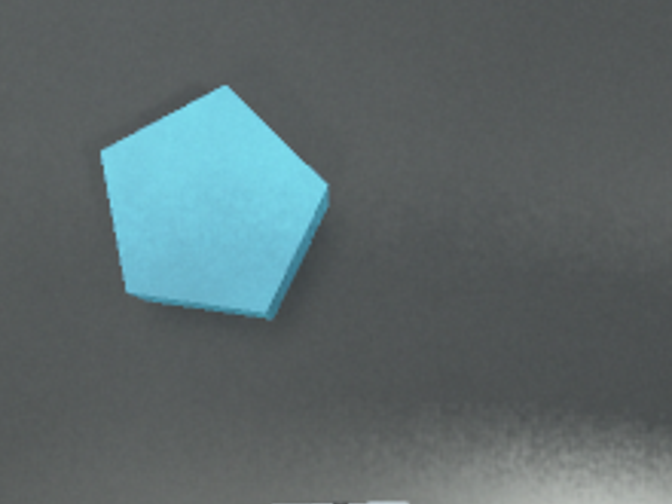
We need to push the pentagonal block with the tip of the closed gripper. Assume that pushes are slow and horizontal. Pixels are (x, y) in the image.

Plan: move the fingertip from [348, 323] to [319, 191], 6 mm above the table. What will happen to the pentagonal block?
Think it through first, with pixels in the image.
In the image, it goes mostly up.
The center of mass is at [216, 215]. Projected to the push's height, it's at [219, 219].
The push's line passes right of the center of mass.
Pushing up, right of the center of mass, turns it counterclockwise.
Answer: It slides, and turns counterclockwise by about 25° (seen from above).
